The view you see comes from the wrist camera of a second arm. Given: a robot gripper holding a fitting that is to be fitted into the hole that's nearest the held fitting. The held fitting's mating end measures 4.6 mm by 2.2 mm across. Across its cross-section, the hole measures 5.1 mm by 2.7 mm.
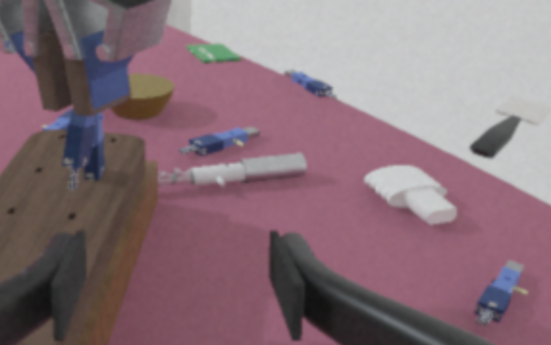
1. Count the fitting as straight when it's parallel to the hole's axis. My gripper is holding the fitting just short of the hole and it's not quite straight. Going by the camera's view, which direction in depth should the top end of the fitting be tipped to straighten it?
Toward the camera
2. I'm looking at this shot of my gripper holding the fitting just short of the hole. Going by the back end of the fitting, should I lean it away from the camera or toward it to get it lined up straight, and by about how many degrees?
Toward the camera, 10°
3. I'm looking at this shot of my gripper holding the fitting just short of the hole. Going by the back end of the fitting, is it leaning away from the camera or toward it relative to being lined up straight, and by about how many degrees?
Away from the camera, 10°
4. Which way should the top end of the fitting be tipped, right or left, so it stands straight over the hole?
It should be tipped left.
